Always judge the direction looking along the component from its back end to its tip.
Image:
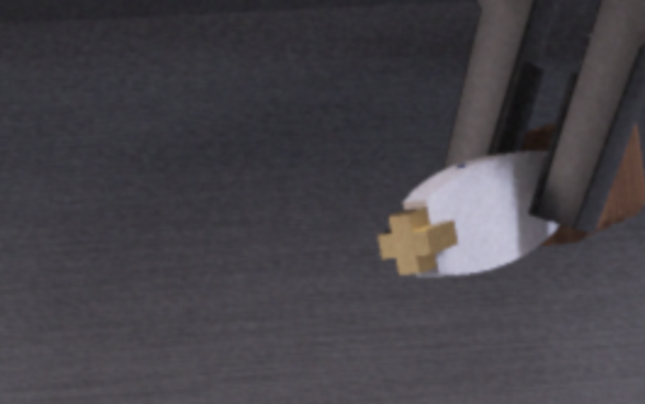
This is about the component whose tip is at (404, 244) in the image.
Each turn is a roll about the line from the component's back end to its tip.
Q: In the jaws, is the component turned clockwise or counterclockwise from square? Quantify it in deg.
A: 20 deg clockwise
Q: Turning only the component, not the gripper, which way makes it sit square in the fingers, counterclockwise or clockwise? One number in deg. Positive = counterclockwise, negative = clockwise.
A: 20
